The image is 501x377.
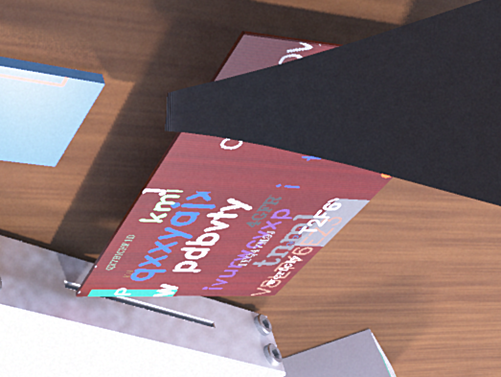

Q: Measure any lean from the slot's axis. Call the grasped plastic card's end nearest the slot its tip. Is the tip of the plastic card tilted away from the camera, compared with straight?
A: Yes

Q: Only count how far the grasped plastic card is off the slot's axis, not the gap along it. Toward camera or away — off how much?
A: 2.1 mm toward the camera.

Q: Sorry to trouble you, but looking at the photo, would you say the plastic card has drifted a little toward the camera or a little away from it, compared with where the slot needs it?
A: toward

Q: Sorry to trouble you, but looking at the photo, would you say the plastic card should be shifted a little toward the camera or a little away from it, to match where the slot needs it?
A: away

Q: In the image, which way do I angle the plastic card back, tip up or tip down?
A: Tip up

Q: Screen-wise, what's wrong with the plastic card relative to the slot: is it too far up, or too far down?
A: It's too far down on the screen.

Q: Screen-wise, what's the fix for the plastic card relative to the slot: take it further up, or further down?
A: Take it further up on the screen.

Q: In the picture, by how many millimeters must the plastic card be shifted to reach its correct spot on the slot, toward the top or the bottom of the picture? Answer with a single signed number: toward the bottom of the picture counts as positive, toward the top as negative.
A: -1.9 mm
